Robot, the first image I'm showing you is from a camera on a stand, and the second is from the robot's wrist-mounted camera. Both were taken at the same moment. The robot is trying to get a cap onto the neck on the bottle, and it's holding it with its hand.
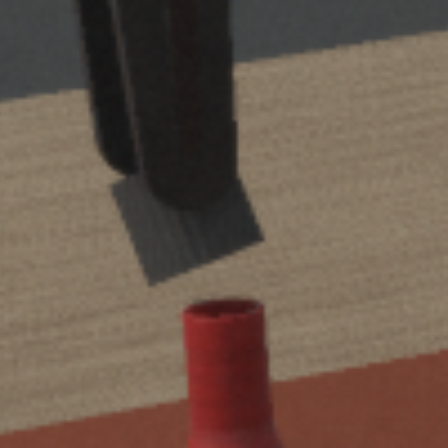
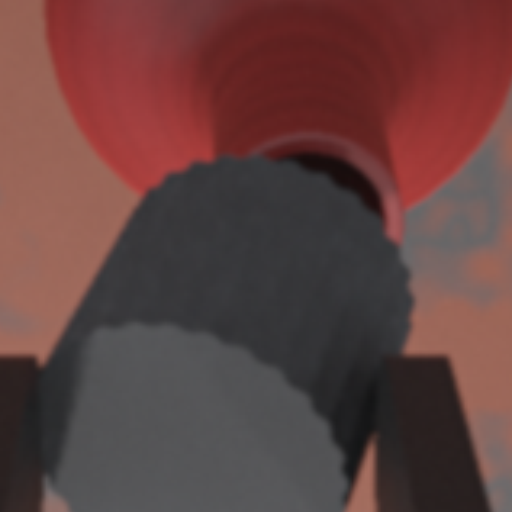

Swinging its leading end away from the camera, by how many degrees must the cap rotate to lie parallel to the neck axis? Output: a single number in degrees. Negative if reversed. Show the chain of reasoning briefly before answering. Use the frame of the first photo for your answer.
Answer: If it were straight, the cap would be seen about 76° from end-on
It's seen about 89° from end-on
Its back end leans 89 - 76 = 13° away from the camera, so its leading end points towards the camera
So: +13
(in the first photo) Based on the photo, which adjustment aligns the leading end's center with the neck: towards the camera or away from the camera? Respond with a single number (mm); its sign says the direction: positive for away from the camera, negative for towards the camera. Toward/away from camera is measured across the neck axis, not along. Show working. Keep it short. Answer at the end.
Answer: The first photo: leading end at [207, 263], neck at [223, 307]
The second photo: leading end at [266, 280], neck at [308, 224]
Let g be the gap along the axis, d the offset away from the first photo's camera, and s the offset to the right in the first photo
s ≈ -1.6 mm
In the first photo it looks 6.1 mm out along the axis: 0.97 g + 0.26 d = 6.1
In the second photo it looks -2.7 mm across the axis (right is positive): -0.92 d + 0.4 s = -2.7
Solving: g = 5.7 mm, d = 2.2 mm
So: -2.2
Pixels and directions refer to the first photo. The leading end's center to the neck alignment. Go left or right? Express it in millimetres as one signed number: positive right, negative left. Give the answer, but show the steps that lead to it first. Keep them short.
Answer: Leading end at [207, 263], neck at [223, 307]
Gap along the axis ≈ 5.7 mm
Pushed straight on, it lands at [210, 304]
Its miss has a component of 11.8 px left
Scale that way ≈ 7.44 px/mm
Offset = 11.8 / 7.44 = 1.6 mm
So: +1.6
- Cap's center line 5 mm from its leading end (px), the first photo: [193, 229]
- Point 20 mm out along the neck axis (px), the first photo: [211, 163]
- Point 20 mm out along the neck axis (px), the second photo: [327, 389]
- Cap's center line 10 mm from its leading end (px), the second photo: [212, 396]
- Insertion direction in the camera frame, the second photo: [0.00, -0.31, 0.95]
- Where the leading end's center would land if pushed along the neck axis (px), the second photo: [264, 238]
